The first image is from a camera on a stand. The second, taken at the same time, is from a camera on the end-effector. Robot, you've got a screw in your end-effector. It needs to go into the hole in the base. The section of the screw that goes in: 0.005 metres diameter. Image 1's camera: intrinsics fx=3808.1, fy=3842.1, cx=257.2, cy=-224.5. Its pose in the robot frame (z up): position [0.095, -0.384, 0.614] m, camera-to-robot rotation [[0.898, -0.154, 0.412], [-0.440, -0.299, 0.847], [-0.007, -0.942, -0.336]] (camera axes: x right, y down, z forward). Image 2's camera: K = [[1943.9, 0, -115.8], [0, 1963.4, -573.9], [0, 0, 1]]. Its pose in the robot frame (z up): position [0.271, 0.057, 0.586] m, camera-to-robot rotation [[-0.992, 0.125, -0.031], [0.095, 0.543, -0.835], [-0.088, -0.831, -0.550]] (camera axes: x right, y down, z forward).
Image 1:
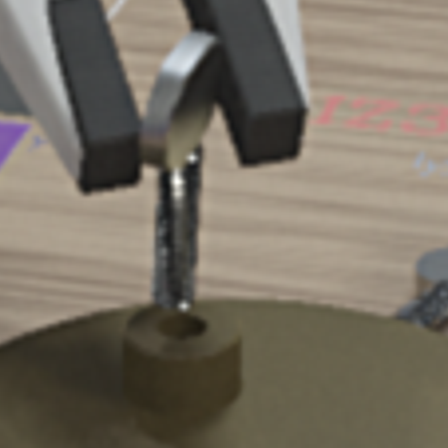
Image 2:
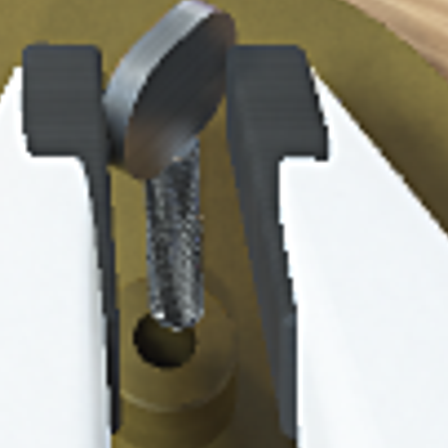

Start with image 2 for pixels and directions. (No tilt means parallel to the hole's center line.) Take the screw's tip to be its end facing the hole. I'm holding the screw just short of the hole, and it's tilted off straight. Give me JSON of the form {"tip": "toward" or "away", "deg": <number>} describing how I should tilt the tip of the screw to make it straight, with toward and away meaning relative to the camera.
{"tip": "away", "deg": 10}
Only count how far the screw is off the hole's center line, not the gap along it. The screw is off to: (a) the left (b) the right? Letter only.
b
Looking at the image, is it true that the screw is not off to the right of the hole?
No
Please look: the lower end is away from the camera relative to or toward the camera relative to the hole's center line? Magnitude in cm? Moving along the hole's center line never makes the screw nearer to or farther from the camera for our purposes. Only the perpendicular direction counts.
away, 0.05 cm
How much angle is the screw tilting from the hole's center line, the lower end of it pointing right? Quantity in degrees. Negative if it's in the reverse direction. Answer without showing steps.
1
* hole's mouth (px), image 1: [182, 326]
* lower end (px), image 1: [172, 296]
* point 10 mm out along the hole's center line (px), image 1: [180, 243]
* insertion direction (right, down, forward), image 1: [0.01, 0.94, 0.34]
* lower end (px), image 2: [176, 308]
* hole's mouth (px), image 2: [164, 339]
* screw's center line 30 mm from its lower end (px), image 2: [166, 43]
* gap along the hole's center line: 0.40 cm
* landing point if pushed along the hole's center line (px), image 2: [176, 334]
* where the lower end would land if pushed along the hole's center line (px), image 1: [173, 330]
